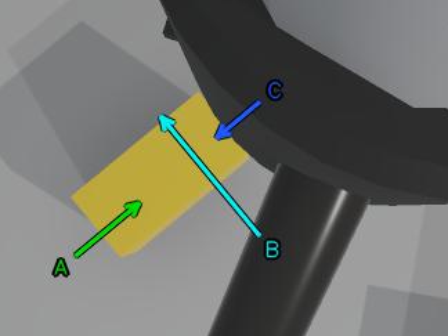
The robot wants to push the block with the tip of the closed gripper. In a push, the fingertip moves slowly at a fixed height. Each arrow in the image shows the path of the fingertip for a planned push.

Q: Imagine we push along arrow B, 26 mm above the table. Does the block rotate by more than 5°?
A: Yes

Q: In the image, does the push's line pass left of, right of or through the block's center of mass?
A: Right of it

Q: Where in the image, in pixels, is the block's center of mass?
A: (165, 176)

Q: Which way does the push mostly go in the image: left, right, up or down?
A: up
